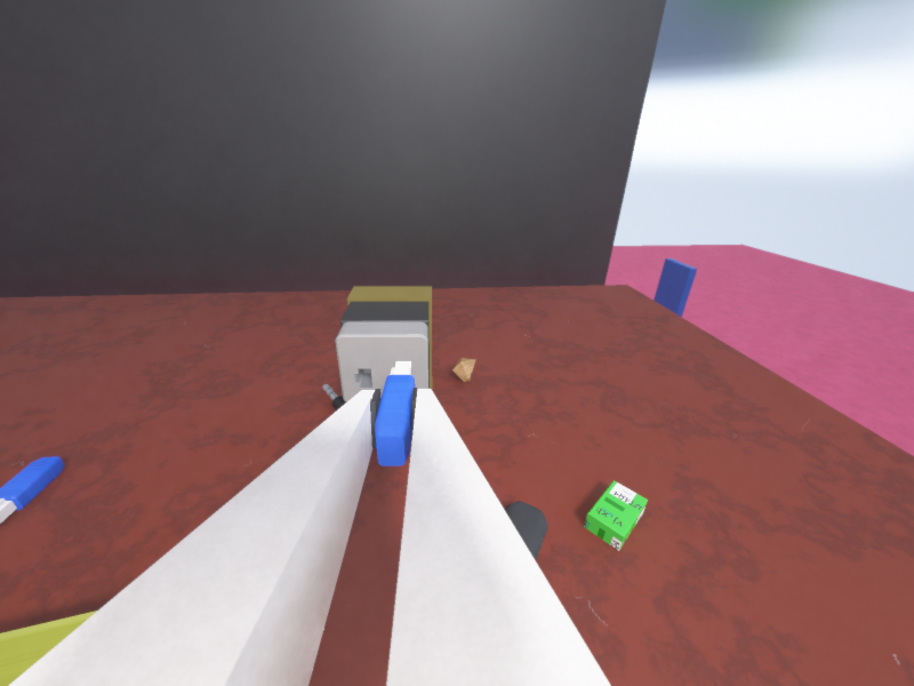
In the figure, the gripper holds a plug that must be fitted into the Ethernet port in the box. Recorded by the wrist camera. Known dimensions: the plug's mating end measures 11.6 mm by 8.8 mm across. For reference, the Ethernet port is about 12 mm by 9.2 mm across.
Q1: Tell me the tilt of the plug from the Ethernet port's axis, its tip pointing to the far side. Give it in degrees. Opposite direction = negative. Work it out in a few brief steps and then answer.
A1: If it were straight, the plug would be seen about 32° from end-on
It's seen about 31° from end-on
Its tail end leans 32 - 31 = 1° to the near side, so its tip points to the far side
Answer: 1
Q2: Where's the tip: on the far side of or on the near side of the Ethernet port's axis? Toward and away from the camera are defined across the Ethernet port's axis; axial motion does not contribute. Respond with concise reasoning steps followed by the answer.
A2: Tip at (404, 372), Ethernet port at (365, 378)
Gap along the axis ≈ 29.1 mm
Pushed straight in, it lands at (407, 342)
Its miss has a component of 42.9 px to the near side
Scale that way ≈ 1.62 px/mm
Offset = 42.9 / 1.62 = 26.5 mm
Answer: near side
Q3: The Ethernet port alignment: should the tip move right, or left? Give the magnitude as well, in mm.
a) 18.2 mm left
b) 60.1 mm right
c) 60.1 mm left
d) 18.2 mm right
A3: a
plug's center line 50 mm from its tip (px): (391, 449)
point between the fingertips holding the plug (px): (397, 409)
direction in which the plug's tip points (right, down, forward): [0.00, -0.45, 0.89]
